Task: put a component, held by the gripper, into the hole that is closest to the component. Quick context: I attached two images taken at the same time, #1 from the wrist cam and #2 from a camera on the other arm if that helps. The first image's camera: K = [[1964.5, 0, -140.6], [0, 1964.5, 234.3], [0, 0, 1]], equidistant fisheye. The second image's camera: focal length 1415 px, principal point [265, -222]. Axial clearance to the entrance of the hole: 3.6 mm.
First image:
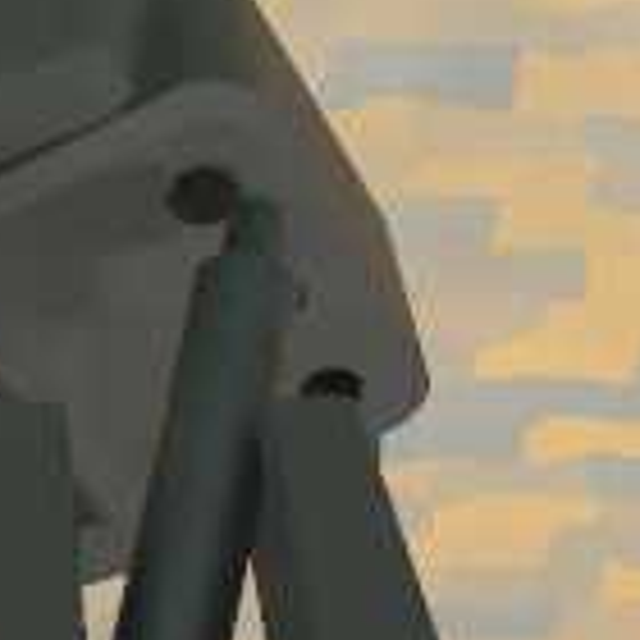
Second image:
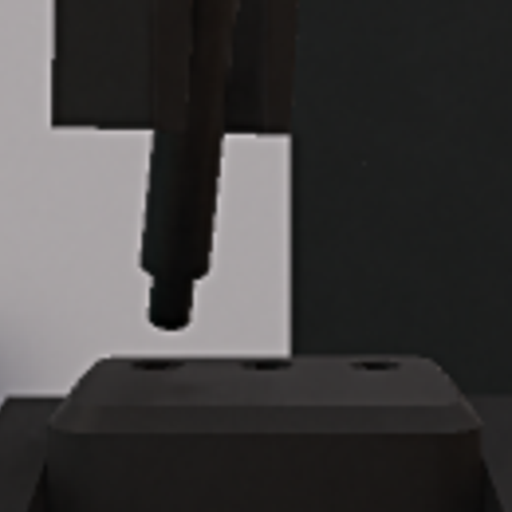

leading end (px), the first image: [260, 216]
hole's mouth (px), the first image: [204, 198]
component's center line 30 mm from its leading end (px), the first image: [178, 613]
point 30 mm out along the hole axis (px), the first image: [254, 507]
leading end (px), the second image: [169, 320]
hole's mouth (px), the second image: [157, 364]
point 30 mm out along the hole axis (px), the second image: [162, 43]
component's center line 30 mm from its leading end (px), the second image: [199, 23]
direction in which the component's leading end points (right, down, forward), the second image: [-0.10, 0.99, 0.12]
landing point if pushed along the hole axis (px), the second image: [168, 359]
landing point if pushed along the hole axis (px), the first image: [254, 186]
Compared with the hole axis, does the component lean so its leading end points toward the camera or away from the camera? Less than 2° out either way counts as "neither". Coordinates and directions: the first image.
toward
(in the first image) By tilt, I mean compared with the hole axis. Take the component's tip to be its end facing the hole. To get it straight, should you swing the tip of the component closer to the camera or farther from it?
farther
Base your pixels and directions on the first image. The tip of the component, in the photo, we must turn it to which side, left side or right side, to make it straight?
left
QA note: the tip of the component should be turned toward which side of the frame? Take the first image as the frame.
Left
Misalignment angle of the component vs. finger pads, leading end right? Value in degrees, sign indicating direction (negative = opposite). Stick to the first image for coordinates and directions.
15.3
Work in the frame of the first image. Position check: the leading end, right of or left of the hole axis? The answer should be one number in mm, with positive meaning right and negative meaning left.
3
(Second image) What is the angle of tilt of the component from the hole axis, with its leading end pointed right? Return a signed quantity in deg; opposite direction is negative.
-4.7
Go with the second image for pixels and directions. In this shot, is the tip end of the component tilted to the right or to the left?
It's tilted to the left.
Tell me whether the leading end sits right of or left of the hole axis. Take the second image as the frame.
right
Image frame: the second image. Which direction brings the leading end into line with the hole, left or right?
left
